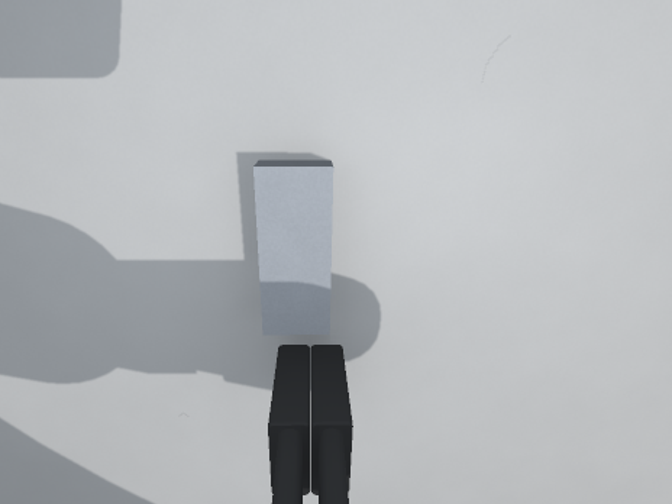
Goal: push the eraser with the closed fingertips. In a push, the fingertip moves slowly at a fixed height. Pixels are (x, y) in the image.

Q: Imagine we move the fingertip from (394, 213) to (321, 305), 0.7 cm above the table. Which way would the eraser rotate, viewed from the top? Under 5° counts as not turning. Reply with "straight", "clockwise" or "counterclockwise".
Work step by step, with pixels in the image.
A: In the image, it goes mostly down.
The center of mass is at (295, 250).
The push's line passes right of the center of mass.
Pushing down, right of the center of mass, turns it clockwise.
Answer: clockwise
